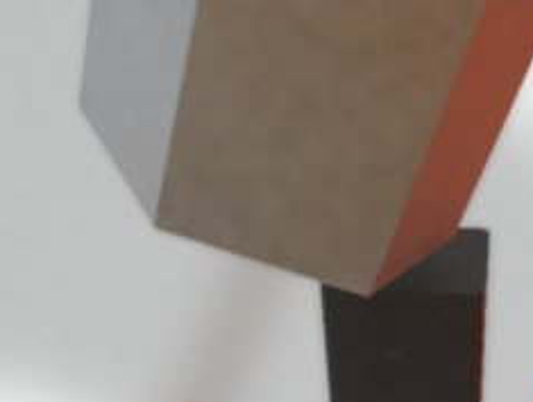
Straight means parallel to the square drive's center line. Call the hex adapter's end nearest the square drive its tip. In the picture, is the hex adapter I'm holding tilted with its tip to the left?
Yes

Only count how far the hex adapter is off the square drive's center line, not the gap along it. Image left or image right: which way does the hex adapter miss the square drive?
Image left

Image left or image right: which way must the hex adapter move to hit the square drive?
Image right

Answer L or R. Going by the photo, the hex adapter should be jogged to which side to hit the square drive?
R

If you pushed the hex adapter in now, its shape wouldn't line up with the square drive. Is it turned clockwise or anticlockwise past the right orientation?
It's turned anticlockwise past it.

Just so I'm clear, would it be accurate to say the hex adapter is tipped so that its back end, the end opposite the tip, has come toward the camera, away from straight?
Yes

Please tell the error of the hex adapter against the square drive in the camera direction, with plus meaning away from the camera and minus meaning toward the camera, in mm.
-1.6 mm

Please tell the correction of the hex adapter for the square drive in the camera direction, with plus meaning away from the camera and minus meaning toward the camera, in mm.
+1.6 mm
